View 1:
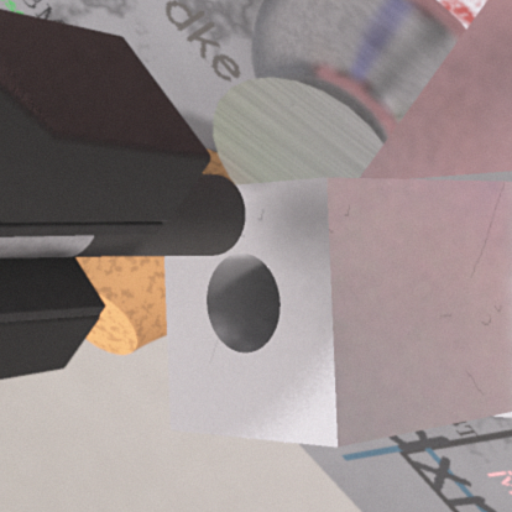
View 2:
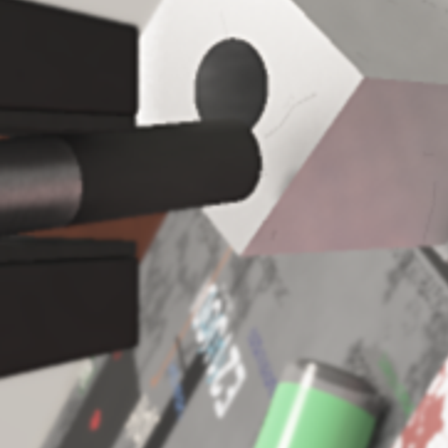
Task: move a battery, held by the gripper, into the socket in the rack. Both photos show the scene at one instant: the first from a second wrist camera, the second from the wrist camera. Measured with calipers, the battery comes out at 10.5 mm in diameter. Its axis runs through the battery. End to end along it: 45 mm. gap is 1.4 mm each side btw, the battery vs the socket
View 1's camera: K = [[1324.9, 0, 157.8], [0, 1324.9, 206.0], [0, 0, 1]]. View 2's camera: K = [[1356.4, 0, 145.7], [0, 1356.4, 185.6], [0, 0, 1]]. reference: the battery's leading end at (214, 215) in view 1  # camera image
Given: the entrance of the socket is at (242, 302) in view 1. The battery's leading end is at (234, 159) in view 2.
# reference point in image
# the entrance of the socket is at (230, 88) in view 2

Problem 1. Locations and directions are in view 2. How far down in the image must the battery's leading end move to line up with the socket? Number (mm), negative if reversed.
-9

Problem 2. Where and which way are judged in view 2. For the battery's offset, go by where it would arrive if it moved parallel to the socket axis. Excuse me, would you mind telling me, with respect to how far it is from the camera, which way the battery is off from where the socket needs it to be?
Too near the camera

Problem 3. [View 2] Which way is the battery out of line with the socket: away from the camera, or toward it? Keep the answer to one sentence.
It is out of line toward the camera.

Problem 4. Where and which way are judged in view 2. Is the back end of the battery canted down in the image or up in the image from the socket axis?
down

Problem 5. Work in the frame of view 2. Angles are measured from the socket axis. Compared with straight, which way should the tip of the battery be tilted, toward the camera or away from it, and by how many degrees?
Away from the camera, 3°

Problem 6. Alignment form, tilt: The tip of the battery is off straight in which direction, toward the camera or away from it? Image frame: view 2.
The tip is off straight by 3° toward the camera.
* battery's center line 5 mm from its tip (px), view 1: (190, 214)
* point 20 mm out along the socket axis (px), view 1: (132, 311)
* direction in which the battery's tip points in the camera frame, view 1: [0.64, 0.02, 0.77]
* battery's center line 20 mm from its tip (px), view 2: (107, 174)
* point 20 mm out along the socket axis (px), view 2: (117, 80)
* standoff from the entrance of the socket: 7 mm
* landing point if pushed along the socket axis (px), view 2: (272, 160)
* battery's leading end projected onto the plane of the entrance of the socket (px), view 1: (251, 214)
